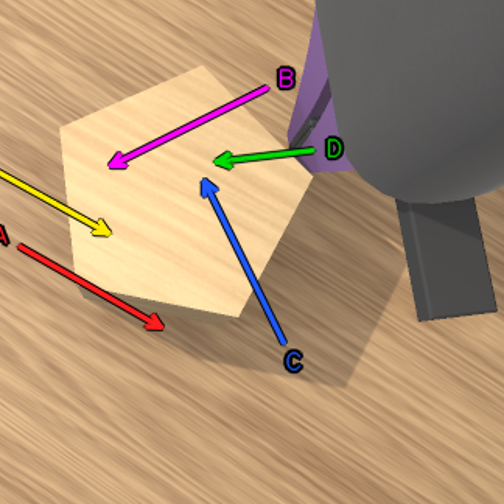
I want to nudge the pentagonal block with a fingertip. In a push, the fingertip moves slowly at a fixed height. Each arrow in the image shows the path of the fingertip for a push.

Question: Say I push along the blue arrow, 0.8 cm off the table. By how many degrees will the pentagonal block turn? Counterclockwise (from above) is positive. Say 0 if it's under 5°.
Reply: 36
